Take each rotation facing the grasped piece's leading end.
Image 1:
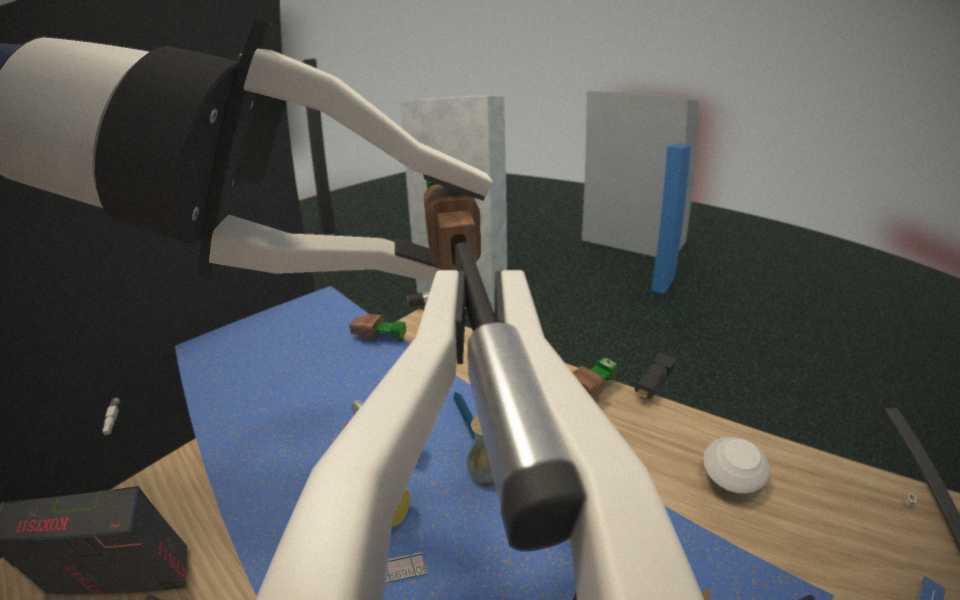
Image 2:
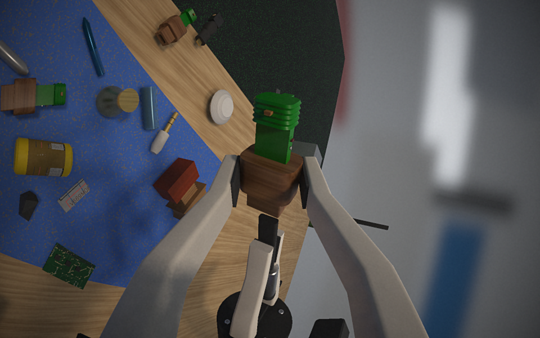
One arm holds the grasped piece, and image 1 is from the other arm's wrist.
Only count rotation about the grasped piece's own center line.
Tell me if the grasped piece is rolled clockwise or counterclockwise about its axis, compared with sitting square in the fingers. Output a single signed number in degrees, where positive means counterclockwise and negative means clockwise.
26.2

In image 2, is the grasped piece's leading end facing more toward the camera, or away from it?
away

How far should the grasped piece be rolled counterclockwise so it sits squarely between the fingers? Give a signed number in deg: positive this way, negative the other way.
-26.2
